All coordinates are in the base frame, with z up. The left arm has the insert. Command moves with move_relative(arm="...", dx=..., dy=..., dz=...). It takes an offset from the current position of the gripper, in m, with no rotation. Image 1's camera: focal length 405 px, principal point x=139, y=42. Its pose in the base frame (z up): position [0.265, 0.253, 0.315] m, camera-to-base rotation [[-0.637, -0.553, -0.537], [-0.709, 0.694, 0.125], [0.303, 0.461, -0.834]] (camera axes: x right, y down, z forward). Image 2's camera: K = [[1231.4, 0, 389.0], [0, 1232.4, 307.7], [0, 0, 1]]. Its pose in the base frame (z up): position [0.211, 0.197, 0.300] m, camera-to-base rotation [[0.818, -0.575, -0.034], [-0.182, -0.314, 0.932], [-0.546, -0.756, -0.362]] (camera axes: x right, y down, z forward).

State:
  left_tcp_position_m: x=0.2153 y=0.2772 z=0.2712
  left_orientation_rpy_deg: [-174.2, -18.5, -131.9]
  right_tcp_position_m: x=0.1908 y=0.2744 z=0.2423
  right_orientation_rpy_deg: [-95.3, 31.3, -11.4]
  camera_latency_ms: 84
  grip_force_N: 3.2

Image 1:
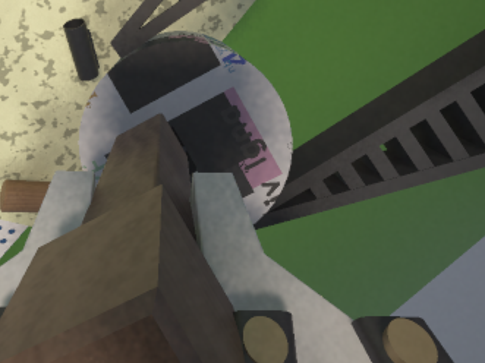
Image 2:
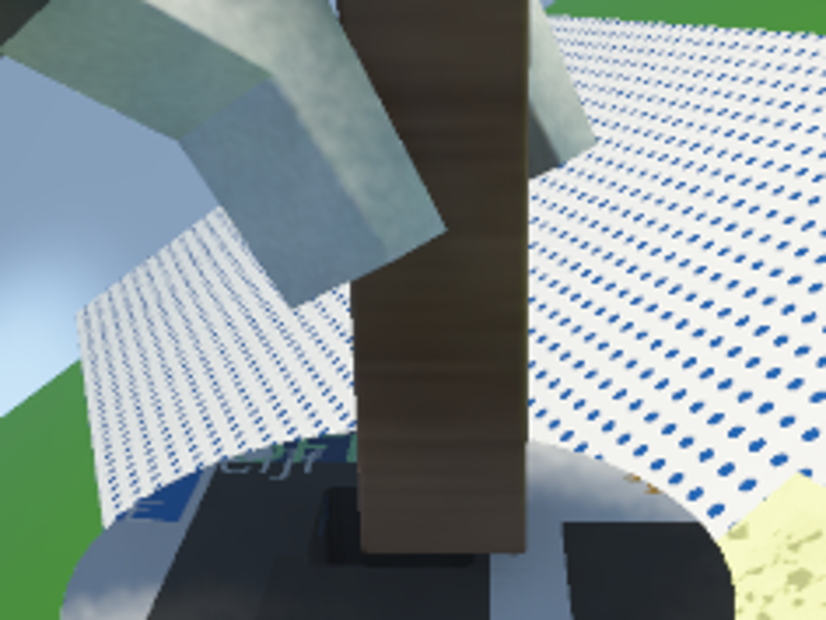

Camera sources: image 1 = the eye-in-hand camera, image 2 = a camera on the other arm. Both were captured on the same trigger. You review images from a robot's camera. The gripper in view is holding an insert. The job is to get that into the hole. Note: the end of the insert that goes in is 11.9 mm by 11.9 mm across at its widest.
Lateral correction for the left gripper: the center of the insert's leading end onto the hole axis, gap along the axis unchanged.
move_relative(arm="left", dx=-0.0033, dy=0.0007, dz=0.0021)
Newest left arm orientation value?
[-174.2, -18.5, -131.9]
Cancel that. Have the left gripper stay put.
move_relative(arm="left", dx=0.0000, dy=0.0000, dz=0.0000)
